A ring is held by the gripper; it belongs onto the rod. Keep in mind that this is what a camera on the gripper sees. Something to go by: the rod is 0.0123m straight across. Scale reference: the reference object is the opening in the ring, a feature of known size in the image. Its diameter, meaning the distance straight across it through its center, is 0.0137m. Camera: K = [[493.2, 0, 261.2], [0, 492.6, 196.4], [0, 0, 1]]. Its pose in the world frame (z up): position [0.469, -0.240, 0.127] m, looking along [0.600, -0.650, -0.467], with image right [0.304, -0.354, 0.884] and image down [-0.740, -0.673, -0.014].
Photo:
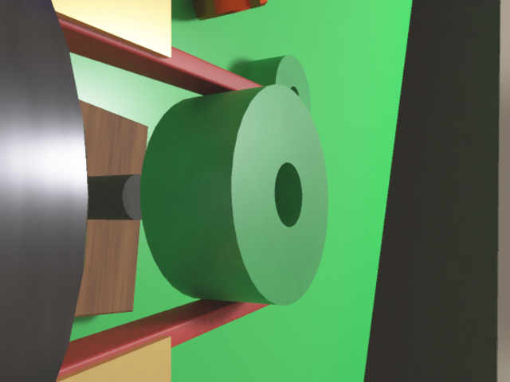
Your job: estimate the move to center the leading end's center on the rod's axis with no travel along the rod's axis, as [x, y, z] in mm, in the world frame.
[4.2, -3.9, 0.0]
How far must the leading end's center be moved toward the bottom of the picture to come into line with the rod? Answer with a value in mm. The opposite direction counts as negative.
0
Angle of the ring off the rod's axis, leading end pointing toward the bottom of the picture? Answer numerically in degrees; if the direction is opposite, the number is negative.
1
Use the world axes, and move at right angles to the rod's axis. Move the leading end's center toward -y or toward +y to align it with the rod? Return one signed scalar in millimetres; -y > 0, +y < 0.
4
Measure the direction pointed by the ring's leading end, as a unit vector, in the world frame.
[-0.01, -0.02, -1.00]
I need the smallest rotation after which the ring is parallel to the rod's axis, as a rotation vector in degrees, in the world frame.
[1, 0, 0]
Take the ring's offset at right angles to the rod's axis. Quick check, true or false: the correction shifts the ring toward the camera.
False
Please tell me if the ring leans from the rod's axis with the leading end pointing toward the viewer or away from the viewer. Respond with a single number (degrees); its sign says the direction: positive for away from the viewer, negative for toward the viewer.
1
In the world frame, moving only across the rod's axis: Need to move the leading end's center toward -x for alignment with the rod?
No
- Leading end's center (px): [207, 197]
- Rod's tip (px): [138, 197]
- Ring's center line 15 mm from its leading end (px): [265, 195]
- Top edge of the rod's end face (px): [138, 174]
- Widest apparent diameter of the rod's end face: 46 px
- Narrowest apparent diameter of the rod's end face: 32 px
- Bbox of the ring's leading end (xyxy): [139, 97, 256, 298]
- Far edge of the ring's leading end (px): [256, 196]
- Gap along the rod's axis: 26 mm
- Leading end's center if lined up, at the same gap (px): [221, 195]
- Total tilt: 1°
